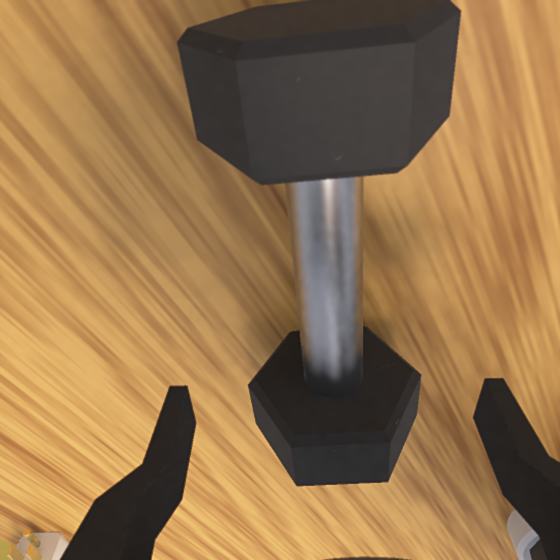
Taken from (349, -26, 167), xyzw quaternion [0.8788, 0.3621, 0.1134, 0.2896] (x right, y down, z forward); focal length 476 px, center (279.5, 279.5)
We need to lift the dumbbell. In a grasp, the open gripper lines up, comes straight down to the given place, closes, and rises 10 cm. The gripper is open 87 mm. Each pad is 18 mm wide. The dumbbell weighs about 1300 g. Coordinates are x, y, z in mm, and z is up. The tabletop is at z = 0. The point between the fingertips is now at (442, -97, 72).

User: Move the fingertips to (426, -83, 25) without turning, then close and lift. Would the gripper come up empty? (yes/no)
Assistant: no
